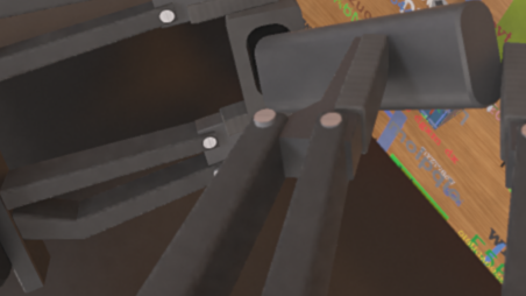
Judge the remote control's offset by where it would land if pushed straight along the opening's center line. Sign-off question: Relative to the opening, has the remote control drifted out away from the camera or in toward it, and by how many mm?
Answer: Out away from the camera, 2 mm

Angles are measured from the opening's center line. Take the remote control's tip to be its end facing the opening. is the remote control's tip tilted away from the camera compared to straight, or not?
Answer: yes

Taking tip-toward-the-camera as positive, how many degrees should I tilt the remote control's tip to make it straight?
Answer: 15 degrees

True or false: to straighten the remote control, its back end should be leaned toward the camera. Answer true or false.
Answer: false

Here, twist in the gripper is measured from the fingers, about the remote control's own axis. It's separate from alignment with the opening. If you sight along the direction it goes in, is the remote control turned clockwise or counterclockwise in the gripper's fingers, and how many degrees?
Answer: Counterclockwise, 21 degrees

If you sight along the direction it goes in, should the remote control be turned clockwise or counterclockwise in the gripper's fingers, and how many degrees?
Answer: Clockwise, 21 degrees

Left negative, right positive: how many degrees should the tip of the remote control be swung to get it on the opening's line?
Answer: 30°

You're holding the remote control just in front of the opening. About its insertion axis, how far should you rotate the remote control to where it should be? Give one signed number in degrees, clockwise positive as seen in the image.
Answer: -6°

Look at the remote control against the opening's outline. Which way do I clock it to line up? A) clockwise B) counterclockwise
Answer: B
